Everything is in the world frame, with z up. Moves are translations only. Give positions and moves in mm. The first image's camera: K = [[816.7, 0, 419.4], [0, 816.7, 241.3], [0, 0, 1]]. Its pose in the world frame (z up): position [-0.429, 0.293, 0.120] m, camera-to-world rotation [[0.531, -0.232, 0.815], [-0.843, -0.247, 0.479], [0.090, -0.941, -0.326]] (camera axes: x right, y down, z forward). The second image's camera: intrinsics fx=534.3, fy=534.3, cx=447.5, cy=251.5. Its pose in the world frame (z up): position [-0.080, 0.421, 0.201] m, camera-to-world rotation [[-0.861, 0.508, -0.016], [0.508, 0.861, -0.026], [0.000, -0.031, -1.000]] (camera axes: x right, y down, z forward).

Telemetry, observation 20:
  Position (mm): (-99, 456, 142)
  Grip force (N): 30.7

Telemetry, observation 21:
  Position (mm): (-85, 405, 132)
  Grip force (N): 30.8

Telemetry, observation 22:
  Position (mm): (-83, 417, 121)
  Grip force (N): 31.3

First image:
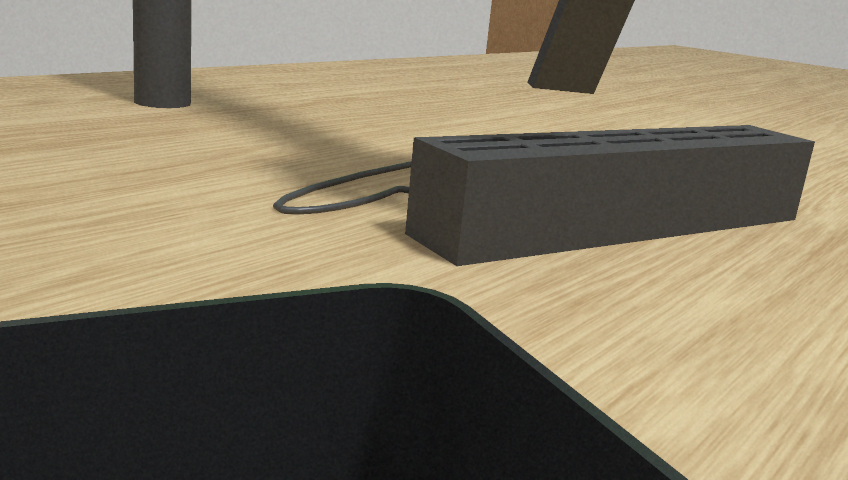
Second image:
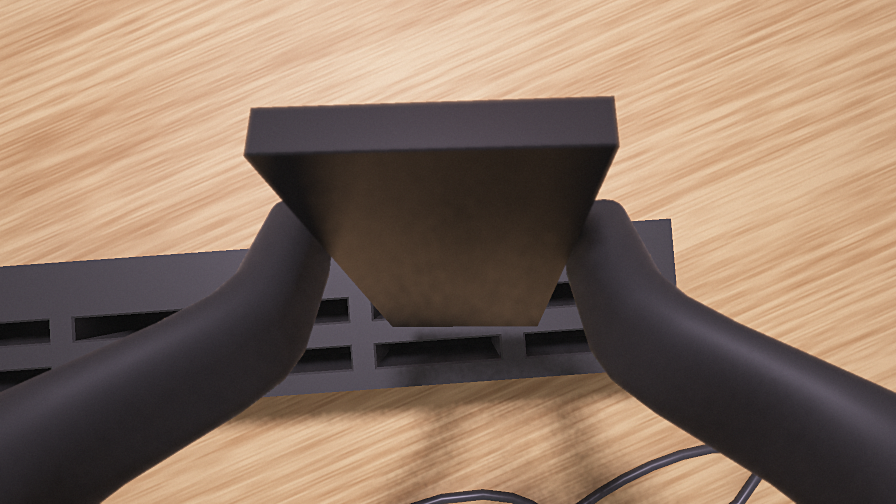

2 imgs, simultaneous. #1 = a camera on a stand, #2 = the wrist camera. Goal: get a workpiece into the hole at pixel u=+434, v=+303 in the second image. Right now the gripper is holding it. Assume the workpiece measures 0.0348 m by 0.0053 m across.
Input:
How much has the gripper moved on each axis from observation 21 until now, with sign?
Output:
(2, 12, -11)

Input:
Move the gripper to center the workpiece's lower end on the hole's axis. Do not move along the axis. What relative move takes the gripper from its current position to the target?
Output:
(6, -5, 0)
